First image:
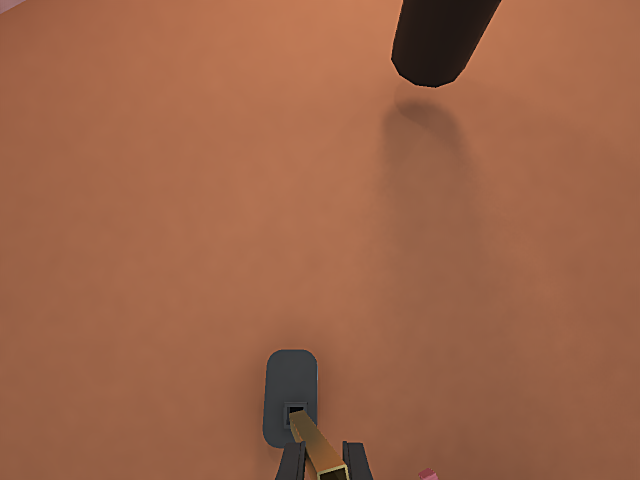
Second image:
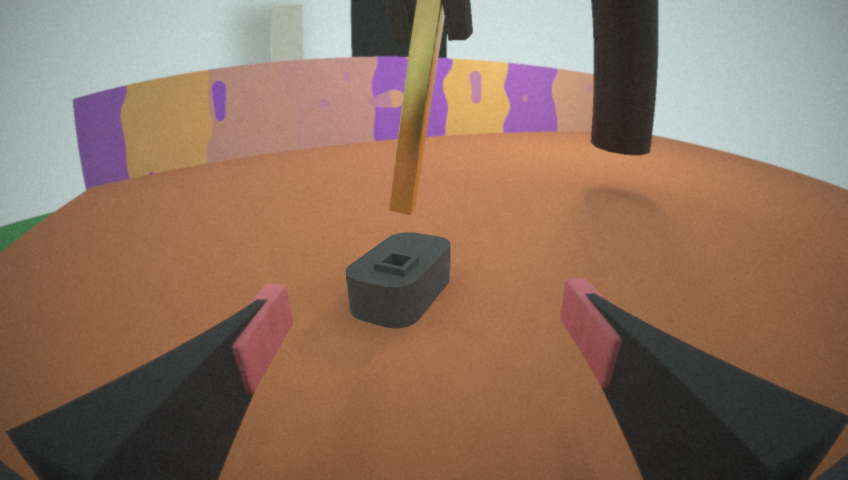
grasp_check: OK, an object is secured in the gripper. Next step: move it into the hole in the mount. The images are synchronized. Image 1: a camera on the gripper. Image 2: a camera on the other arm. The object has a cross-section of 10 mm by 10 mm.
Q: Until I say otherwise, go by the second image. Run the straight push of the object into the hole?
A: Not yet. Tilt the object's back end 8 deg to the left and 8 deg further from the camera, pivoting on its tip. Twist it 11 deg clockwise, as seen from its back end. Move the object 4 mm to the left and 2 mm further from the camera. Then slide it straight in.
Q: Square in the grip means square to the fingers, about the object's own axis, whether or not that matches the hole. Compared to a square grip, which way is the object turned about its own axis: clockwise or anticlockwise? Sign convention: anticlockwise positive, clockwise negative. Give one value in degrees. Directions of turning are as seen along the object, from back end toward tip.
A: 11
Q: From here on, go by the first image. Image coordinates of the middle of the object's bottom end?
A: (297, 420)
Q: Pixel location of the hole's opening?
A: (294, 415)
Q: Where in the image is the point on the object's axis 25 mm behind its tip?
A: (302, 429)
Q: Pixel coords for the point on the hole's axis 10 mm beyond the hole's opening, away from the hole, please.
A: (293, 417)
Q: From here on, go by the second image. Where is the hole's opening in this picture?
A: (396, 259)
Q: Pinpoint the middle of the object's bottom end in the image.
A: (402, 208)
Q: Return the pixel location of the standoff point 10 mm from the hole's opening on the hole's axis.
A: (395, 240)
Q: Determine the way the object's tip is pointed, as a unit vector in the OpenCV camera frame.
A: [-0.14, 0.86, 0.49]
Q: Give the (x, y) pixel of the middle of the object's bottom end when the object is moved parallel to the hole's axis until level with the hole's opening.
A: (404, 260)
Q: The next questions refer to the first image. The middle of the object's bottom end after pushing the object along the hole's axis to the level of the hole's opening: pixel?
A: (300, 415)
